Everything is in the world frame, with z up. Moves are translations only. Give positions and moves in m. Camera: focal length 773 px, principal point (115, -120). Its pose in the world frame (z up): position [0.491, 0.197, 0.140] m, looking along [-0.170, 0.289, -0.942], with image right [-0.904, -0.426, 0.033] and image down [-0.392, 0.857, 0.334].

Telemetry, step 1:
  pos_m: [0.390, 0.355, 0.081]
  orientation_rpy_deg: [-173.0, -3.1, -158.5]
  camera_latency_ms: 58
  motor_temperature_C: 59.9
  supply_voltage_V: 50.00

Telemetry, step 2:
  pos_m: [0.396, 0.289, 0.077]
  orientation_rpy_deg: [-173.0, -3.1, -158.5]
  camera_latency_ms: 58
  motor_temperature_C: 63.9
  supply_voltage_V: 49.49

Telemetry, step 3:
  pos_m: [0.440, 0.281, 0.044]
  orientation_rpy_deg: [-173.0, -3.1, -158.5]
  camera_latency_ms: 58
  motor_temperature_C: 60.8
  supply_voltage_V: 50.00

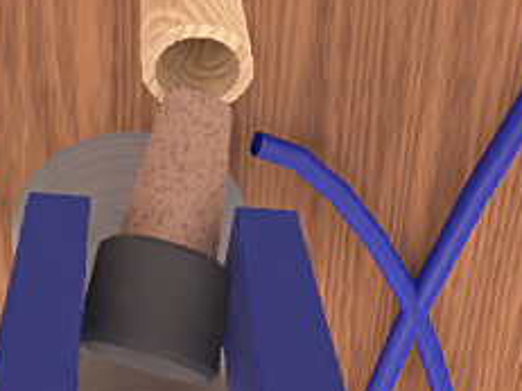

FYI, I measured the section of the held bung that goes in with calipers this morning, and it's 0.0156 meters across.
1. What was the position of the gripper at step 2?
[0.396, 0.289, 0.077]

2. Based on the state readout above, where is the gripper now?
[0.440, 0.281, 0.044]

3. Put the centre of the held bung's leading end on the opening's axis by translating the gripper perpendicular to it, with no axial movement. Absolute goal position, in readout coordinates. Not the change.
[0.441, 0.279, 0.044]

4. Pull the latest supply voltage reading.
50.00 V
